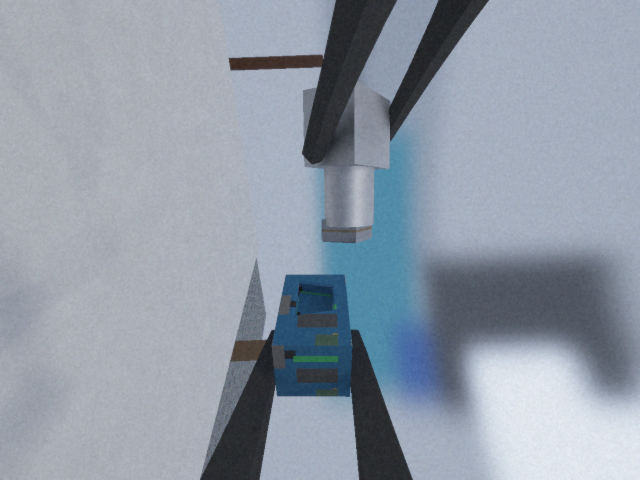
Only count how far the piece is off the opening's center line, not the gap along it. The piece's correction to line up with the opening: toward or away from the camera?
Toward
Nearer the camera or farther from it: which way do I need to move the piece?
Nearer the camera.
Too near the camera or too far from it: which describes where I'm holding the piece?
Too far from it.
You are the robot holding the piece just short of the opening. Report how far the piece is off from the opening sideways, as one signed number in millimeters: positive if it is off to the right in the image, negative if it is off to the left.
+17.0 mm
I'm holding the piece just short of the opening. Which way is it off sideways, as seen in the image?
Right.
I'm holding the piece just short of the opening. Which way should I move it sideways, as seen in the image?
Left.
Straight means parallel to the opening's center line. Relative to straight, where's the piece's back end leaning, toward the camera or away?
It's leaning away from the camera.
